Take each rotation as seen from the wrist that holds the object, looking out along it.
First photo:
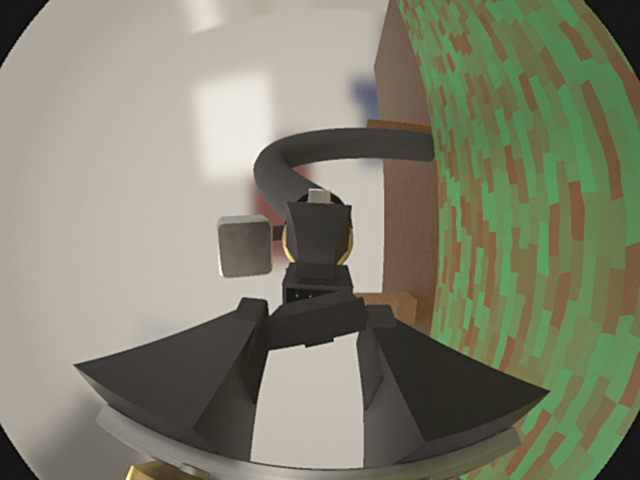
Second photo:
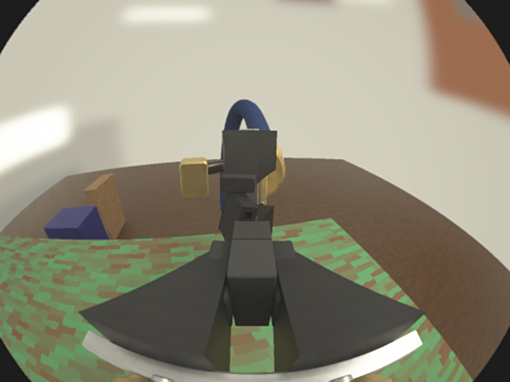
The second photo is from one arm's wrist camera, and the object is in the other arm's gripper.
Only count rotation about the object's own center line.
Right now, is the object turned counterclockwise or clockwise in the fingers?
counterclockwise
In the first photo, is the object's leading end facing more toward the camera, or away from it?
away
